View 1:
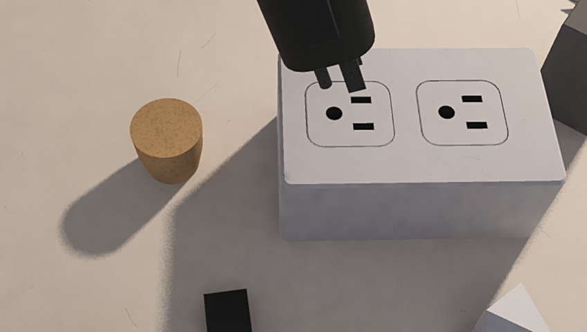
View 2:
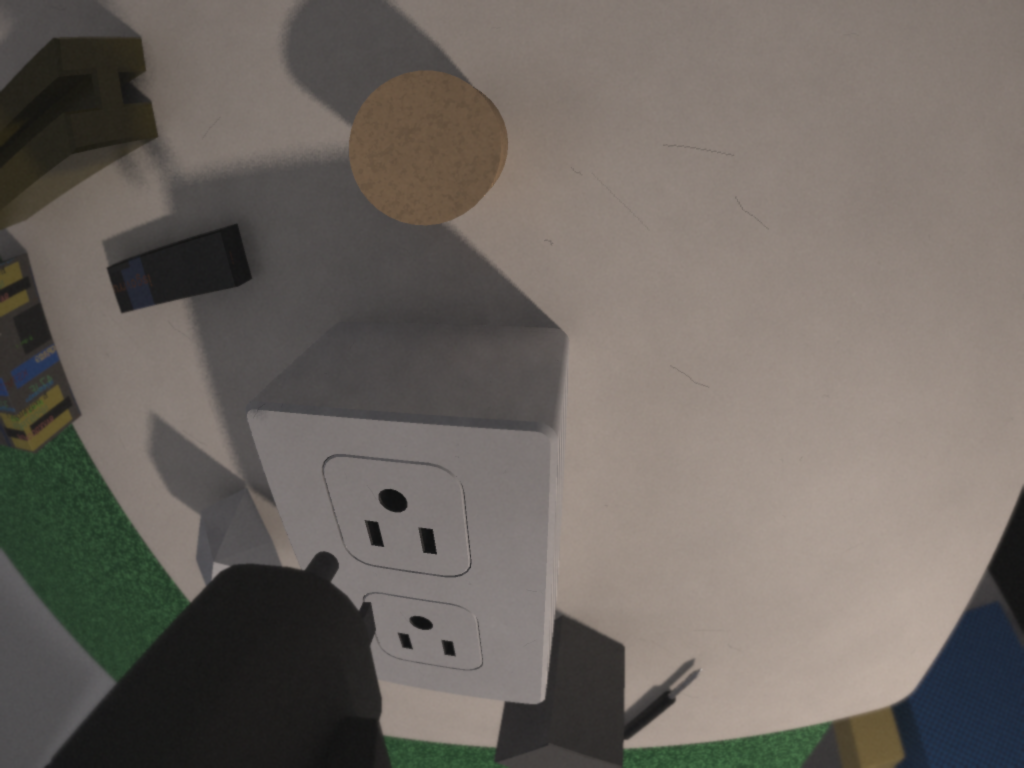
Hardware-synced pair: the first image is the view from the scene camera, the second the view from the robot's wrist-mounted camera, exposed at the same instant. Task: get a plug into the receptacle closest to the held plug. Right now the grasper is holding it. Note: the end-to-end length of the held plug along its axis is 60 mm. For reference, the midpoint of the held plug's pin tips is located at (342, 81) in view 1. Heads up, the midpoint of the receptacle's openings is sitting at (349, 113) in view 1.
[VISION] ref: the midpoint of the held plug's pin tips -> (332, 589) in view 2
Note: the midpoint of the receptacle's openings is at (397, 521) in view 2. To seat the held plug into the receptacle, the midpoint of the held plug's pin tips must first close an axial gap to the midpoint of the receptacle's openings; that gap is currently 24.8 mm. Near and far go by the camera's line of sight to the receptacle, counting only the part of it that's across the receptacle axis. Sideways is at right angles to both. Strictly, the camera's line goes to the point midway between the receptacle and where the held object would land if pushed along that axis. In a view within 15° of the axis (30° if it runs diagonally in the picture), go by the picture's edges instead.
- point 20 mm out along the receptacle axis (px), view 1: (353, 81)
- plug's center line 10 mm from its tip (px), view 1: (335, 61)
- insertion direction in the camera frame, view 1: [-0.03, 0.52, 0.85]
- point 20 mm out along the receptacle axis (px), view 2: (365, 590)
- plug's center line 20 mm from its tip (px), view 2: (294, 658)
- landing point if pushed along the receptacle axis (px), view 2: (377, 501)
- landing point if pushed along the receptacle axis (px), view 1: (336, 121)

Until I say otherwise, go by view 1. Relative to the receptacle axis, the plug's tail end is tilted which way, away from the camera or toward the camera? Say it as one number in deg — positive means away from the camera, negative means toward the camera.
5.3

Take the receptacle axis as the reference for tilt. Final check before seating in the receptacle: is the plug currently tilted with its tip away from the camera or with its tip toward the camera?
It is tilted with its tip 5.3° toward the camera.

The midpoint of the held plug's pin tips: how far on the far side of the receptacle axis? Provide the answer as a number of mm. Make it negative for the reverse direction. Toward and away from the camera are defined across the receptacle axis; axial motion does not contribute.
-4

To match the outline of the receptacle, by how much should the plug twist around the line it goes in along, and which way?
Clockwise, 1.8°.

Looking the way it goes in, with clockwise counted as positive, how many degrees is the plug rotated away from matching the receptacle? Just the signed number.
-1.8

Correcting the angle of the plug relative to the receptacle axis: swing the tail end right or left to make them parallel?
right

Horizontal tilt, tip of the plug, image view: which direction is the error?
Right

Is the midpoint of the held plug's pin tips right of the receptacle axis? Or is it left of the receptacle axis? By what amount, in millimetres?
left, 4 mm

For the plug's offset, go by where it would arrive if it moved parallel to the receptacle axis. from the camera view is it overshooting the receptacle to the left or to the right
to the left

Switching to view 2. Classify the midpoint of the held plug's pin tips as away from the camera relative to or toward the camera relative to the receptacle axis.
toward

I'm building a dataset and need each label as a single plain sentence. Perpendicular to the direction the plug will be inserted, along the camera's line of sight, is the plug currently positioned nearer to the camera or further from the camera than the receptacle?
It is positioned nearer to the camera.
